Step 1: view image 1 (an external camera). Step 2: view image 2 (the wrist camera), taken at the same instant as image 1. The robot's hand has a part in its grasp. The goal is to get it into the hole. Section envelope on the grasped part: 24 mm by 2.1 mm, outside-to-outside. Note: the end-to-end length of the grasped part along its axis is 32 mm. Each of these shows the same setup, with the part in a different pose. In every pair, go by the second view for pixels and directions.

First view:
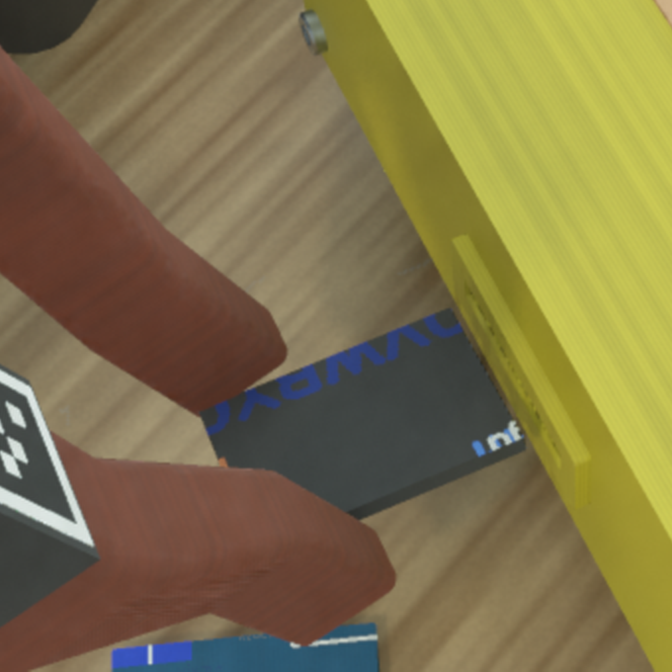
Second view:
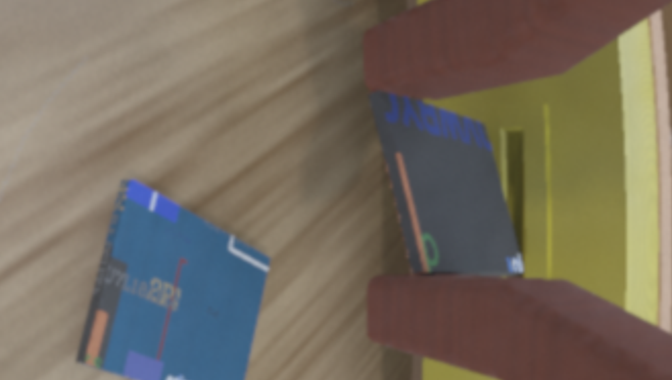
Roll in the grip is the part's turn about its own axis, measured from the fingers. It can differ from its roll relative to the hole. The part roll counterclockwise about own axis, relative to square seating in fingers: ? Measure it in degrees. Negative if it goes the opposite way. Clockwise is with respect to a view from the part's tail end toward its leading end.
16

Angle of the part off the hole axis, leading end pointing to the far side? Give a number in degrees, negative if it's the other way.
-4

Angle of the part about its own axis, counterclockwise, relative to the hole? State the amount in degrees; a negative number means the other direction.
16

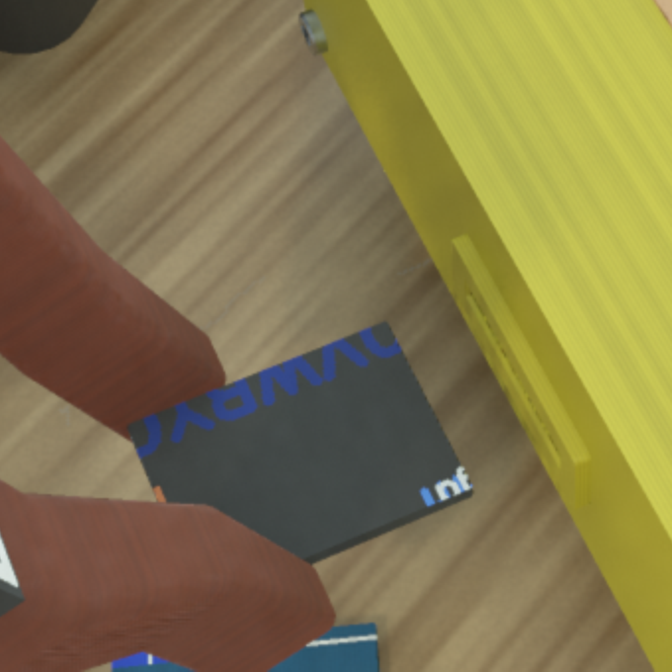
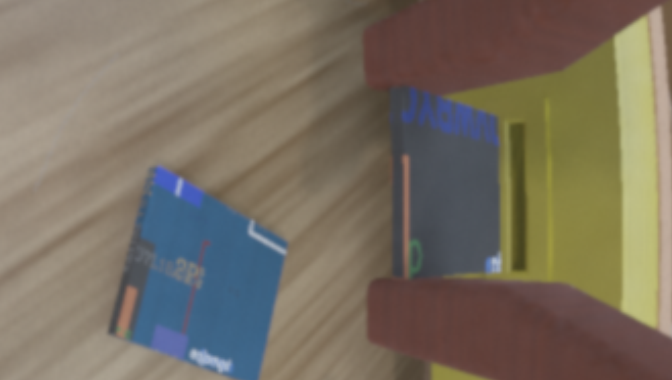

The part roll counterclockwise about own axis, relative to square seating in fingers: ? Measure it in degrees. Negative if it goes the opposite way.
0

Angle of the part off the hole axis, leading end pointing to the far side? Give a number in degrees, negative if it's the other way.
0

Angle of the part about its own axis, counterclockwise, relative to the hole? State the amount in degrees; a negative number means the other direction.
0
